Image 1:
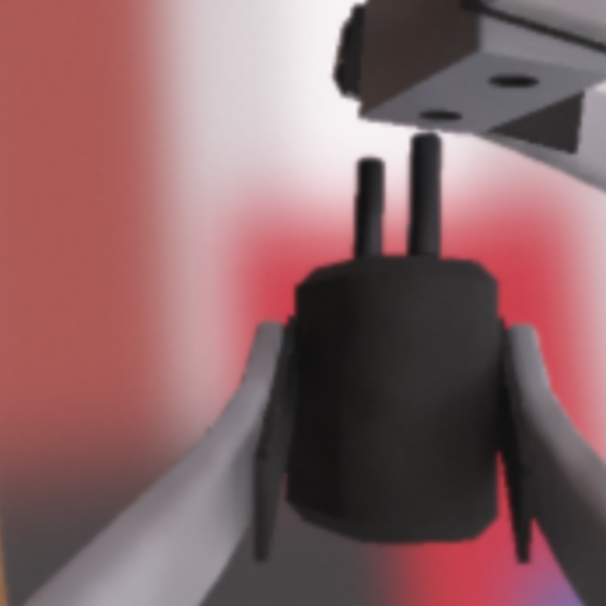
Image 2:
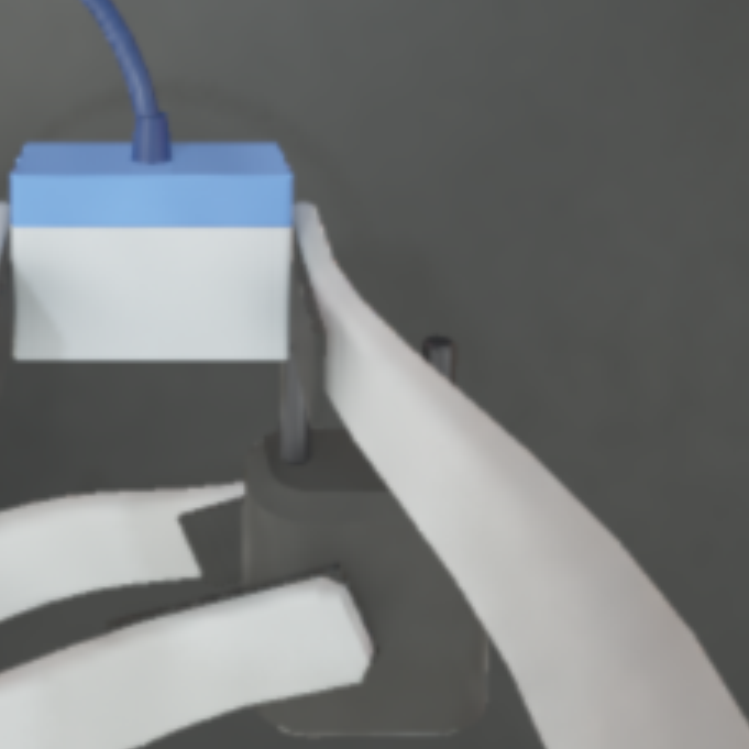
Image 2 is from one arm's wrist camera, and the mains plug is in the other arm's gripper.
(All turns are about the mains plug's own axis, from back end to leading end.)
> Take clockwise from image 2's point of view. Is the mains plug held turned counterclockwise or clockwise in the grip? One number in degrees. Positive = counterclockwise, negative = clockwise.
24
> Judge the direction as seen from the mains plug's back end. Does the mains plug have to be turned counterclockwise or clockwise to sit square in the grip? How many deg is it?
24 deg counterclockwise
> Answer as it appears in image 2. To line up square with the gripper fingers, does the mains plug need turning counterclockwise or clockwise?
clockwise
